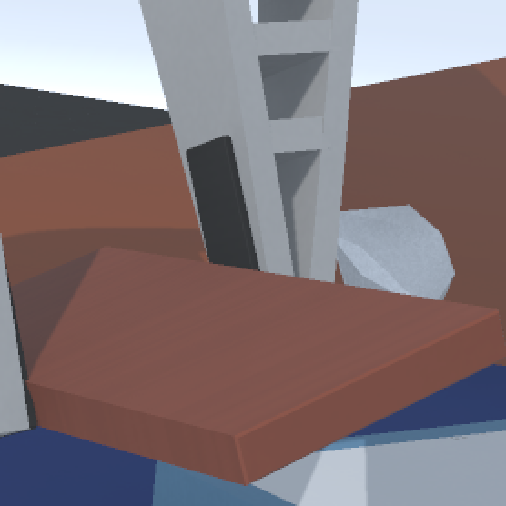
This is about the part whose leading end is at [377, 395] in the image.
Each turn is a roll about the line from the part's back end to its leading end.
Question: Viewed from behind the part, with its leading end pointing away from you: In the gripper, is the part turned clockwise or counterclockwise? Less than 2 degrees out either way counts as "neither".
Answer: Clockwise
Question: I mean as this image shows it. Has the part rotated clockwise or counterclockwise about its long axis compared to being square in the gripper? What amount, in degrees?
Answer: Counterclockwise, 15 degrees
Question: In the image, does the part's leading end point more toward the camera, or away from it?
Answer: Toward
